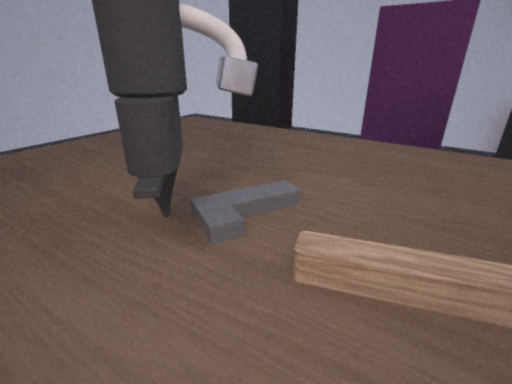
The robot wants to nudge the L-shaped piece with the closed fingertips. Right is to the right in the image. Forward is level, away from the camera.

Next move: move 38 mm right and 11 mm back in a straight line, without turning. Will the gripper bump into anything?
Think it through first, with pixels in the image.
Path of the gripper's tip: (166, 214) to (210, 221)
Height above the table: 5 mm to 5 mm
After 21 mm, a finger hits the L-shaped piece at (193, 203).
Answer: Yes.
